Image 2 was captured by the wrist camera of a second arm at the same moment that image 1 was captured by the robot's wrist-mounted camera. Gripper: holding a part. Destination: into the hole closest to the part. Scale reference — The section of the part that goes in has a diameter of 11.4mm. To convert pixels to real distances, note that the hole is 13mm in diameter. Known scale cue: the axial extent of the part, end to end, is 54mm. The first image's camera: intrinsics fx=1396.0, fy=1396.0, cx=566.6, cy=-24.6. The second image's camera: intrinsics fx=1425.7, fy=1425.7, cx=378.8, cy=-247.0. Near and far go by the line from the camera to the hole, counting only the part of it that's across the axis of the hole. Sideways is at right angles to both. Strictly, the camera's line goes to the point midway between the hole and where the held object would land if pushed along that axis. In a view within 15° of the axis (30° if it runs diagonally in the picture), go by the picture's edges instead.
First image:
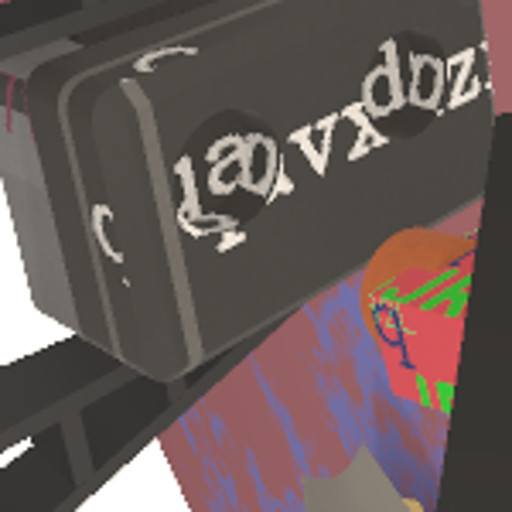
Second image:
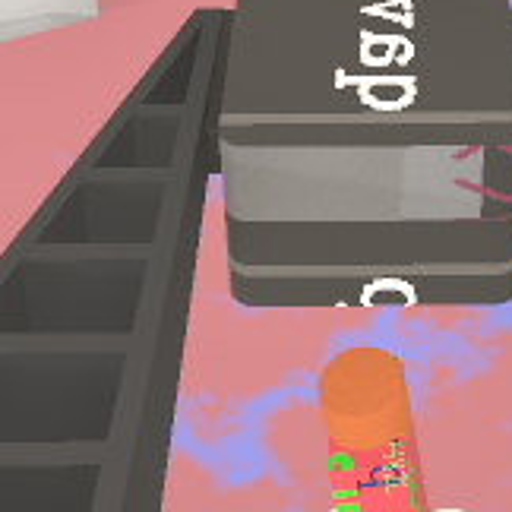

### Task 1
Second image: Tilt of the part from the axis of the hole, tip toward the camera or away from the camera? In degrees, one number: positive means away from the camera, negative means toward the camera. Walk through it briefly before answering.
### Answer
Tip at (360, 380)
20 mm back along its center line: (380, 484)
If it were straight, that would be at (361, 484)
The difference has a component of 0.8 px toward the camera
At about 6.74 px/mm, that's 0.8 / 6.74 = 0.1 mm
Its tail end leans asin(0.1 / 20) = 0° that way
Answer: 0

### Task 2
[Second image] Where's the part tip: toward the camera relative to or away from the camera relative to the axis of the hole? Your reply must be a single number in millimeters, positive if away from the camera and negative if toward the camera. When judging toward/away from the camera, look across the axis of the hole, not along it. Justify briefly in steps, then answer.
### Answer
The second image: tip at (360, 380), hole at (406, 239)
The first image: tip at (406, 288), hole at (228, 171)
Let g be the gap along the axis, d the offset away from the second image's camera, and s the offset to the right in the second image
s ≈ -5.8 mm
In the second image it looks 17.3 mm out along the axis: 0.7 g - 0.71 d - 0.02 s = 17.3
In the first image it looks 19.1 mm out along the axis: 0.63 g + 0.58 d - 0.51 s = 19.1
Solving: g = 25.1 mm, d = 0.6 mm
Answer: 0.6

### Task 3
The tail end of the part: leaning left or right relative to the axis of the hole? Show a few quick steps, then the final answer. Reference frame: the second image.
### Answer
Tip at (360, 380)
20 mm back along its center line: (380, 484)
If it were straight, that would be at (361, 484)
The difference has a component of 19.5 px right
At about 7.43 px/mm, that's 19.5 / 7.43 = 2.6 mm
Its tail end leans asin(2.6 / 20) = 7° that way, so its tip points left
Answer: Right

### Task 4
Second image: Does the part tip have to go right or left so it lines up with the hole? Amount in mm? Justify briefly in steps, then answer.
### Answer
Tip at (360, 380), hole at (406, 239)
Gap along the axis ≈ 25.1 mm
Pushed straight in, it lands at (358, 235)
Its miss has a component of 48.4 px left
Scale that way ≈ 8.32 px/mm
Offset = 48.4 / 8.32 = 5.8 mm
Answer: Right, 5.8 mm

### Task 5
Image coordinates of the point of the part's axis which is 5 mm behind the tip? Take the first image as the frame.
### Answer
(443, 298)

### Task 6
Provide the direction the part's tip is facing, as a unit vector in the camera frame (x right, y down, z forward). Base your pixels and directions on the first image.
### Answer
[-0.73, -0.02, 0.69]

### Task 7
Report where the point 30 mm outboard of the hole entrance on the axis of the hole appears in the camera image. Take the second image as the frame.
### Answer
(405, 410)

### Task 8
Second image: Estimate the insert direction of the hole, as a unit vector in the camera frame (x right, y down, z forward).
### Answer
[0.00, -0.89, -0.45]

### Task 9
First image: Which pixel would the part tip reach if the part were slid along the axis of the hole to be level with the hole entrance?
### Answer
(243, 219)

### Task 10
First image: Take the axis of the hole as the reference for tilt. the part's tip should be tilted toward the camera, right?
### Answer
yes

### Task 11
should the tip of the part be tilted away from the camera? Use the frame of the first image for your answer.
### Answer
no
